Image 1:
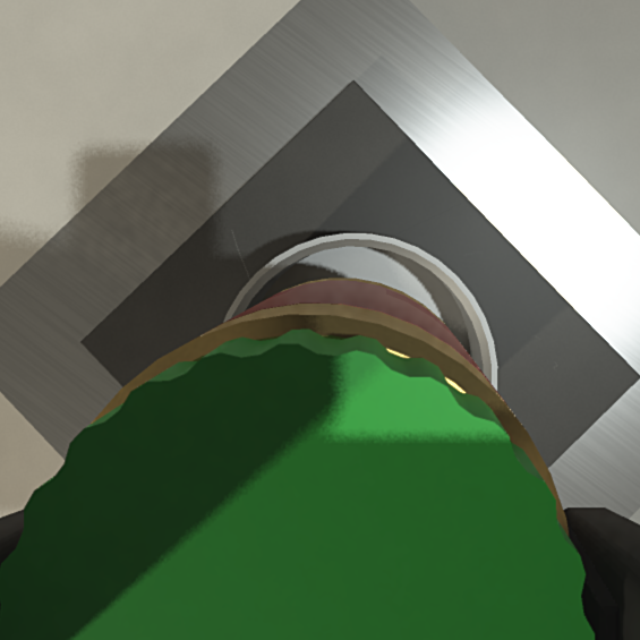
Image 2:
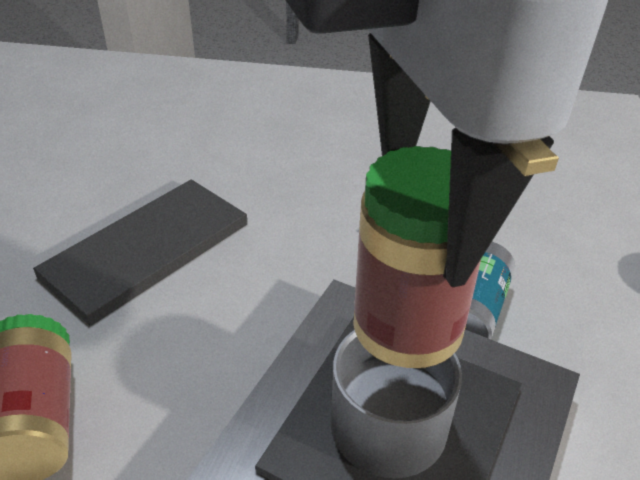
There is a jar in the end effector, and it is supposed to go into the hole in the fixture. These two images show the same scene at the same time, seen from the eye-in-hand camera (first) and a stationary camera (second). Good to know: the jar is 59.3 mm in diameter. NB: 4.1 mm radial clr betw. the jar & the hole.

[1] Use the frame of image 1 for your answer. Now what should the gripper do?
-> It's lined up and straight, so slide it straight in.

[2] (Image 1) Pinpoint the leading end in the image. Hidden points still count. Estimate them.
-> [341, 415]

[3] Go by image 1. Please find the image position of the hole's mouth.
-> [355, 375]

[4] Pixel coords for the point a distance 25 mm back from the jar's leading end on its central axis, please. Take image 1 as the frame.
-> [335, 446]

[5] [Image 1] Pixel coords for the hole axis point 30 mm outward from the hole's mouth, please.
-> [350, 400]

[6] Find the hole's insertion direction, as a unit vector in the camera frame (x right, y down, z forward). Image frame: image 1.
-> [0.00, 0.03, 1.00]

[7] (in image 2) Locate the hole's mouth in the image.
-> [397, 368]

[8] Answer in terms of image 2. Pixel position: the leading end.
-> [407, 326]

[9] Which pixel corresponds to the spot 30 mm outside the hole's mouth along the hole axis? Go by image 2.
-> [402, 334]

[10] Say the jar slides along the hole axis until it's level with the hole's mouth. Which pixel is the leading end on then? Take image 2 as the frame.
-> [401, 369]

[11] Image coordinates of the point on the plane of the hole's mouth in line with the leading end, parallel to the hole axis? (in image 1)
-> [348, 382]
